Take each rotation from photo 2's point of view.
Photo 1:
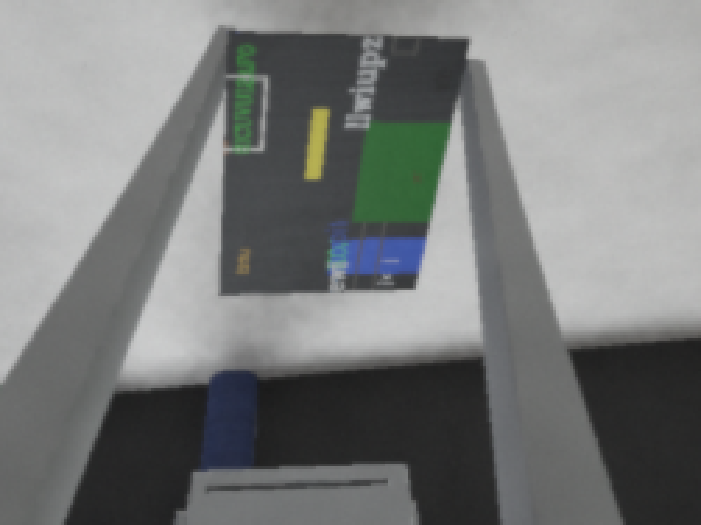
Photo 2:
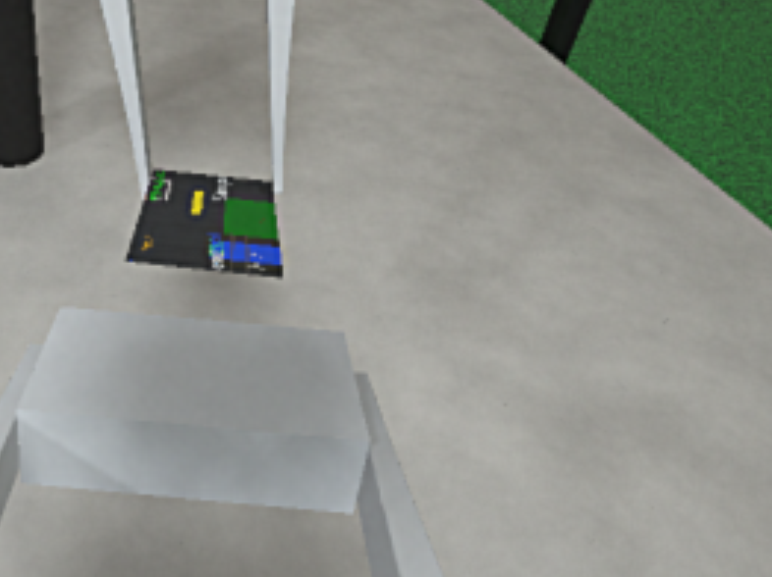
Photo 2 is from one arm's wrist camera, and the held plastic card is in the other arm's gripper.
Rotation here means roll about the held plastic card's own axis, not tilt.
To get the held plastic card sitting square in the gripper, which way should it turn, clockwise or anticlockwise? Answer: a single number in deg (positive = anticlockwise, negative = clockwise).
10
